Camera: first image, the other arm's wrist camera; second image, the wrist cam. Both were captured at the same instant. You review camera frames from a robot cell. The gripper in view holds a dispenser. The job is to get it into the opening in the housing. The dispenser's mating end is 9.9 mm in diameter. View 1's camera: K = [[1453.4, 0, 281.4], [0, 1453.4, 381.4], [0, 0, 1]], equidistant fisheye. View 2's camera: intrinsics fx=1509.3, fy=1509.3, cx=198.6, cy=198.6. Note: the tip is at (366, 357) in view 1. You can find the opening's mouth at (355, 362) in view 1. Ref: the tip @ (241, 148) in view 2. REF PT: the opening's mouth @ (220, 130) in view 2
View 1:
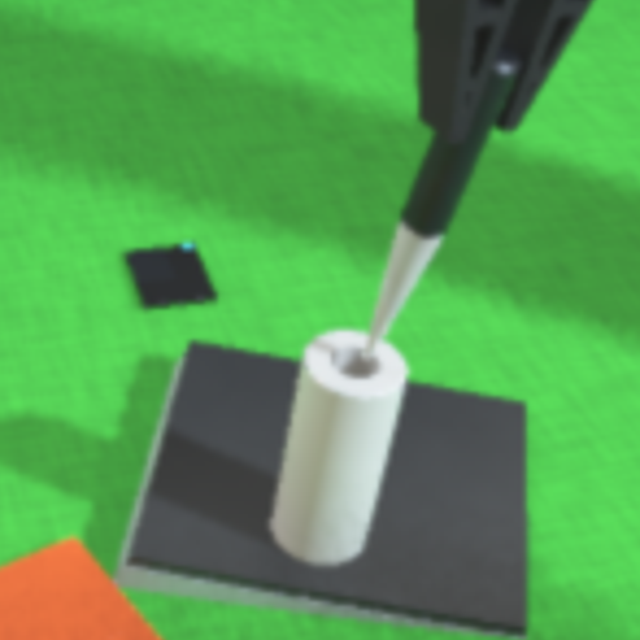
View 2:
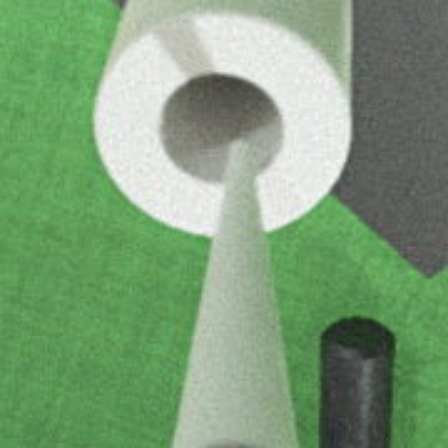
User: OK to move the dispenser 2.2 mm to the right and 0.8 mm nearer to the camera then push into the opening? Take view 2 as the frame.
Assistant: Not yet. That move goes the wrong way. Tilt the dispenser's tail end 4° to the left and 8° nearer to the camera, pivoting on its tip. Move the dispenser 2.2 mm to the left and 0.8 mm nearer to the camera. Then slide it straight in.
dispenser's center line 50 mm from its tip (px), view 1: (438, 189)
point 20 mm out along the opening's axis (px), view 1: (370, 292)
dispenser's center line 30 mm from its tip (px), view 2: (236, 384)
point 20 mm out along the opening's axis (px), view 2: (202, 246)
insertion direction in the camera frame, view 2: [0.09, -0.52, 0.85]
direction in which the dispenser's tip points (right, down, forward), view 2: [0.03, -0.64, 0.77]
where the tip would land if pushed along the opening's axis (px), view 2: (242, 140)
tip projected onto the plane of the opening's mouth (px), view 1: (365, 362)
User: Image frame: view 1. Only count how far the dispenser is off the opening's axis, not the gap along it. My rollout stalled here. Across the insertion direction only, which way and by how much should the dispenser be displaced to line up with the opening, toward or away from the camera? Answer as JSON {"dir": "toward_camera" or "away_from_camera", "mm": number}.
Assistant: {"dir": "toward_camera", "mm": 0.8}
